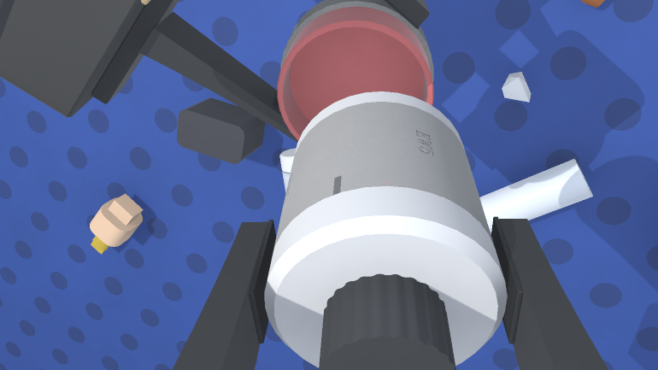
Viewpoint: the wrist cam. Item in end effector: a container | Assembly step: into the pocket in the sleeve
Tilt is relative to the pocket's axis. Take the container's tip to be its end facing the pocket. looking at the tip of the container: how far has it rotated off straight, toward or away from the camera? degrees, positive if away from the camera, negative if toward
-2.1°
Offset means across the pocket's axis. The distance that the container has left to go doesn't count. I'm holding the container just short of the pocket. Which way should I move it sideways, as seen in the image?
Left.
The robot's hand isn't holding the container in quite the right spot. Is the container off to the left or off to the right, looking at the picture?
It's off to the right.
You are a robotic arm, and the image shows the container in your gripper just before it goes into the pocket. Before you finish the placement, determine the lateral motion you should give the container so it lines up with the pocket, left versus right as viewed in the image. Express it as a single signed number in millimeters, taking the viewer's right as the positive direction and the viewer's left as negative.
-7 mm
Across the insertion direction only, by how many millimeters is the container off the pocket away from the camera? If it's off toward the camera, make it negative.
+4 mm
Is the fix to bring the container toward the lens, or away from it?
Toward the lens, 4 mm.
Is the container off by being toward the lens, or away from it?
Away from the lens, 4 mm.
